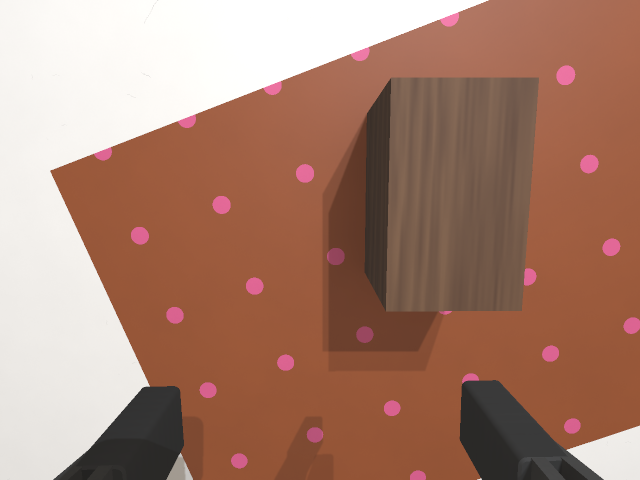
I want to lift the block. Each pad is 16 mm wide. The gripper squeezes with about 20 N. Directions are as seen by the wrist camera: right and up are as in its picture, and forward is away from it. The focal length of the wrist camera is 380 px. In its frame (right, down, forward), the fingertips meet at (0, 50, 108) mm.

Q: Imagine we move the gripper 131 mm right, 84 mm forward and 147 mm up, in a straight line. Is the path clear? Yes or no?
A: No

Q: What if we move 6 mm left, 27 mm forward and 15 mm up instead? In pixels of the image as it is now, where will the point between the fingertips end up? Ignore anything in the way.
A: (304, 338)

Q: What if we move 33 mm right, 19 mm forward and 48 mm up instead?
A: (418, 244)

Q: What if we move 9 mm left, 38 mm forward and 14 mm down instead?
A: (297, 405)

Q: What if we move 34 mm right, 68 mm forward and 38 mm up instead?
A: (394, 264)

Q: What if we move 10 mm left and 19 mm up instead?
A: (284, 349)

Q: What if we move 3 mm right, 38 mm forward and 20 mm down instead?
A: (328, 422)

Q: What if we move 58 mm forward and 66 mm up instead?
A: (321, 201)
